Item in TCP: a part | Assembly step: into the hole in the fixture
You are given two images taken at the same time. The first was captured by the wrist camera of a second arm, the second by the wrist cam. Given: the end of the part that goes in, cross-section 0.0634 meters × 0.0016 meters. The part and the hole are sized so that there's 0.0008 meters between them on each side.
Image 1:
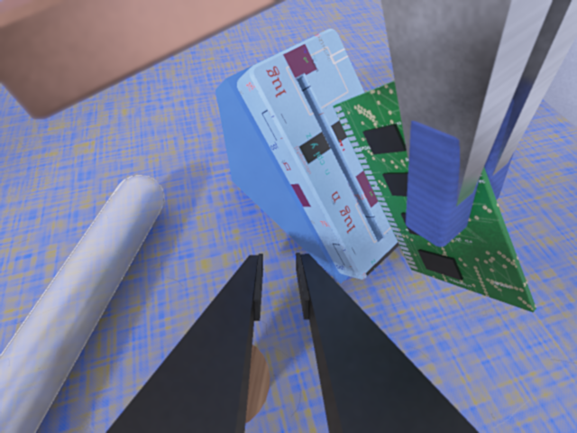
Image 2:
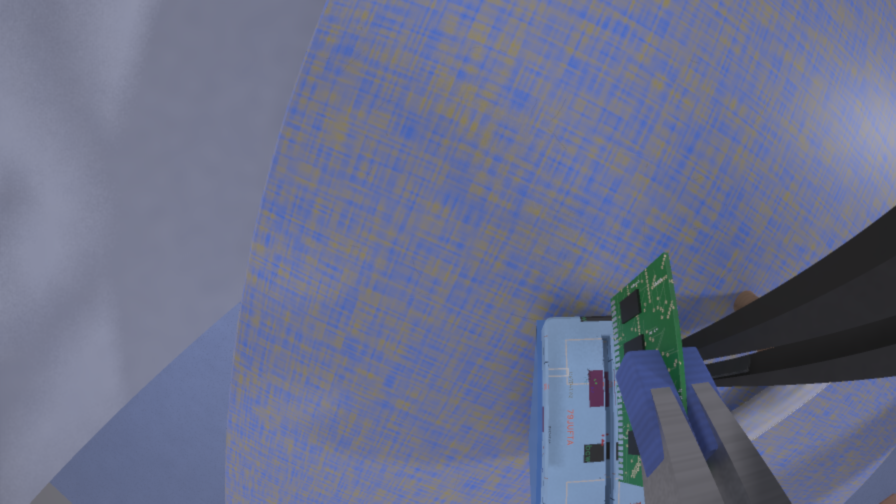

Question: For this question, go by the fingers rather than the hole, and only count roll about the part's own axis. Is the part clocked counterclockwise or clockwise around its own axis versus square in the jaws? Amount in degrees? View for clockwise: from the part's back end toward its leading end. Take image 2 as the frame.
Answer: clockwise, 1 deg
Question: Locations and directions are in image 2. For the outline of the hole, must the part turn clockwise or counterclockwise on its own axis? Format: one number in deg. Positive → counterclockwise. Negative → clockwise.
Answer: 0
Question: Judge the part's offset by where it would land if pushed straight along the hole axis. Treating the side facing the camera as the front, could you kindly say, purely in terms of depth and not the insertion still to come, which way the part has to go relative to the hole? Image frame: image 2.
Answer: Toward the front
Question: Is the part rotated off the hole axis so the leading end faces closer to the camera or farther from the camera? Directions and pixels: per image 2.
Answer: closer
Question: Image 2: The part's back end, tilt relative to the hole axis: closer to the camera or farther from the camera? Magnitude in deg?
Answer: farther, 8 deg
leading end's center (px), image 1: x=376, y=192
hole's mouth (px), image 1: x=343, y=164
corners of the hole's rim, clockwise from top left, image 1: x=297, y=78, x=304, y=75, x=384, y=237, x=378, y=242
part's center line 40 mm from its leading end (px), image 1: x=490, y=200
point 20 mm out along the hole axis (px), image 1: x=386, y=156
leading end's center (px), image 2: x=618, y=388
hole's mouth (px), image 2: x=610, y=423
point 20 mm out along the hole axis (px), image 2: x=626, y=422
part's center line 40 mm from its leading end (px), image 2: x=680, y=369
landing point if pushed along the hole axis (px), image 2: x=611, y=390
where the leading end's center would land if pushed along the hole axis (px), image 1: x=356, y=193
